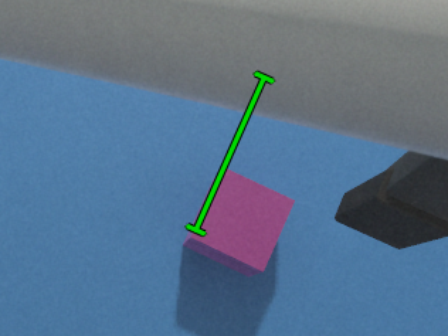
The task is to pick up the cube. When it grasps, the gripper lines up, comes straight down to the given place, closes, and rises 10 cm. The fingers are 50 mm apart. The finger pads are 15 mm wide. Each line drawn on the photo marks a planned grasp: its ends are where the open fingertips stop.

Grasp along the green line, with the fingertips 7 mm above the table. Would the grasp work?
No
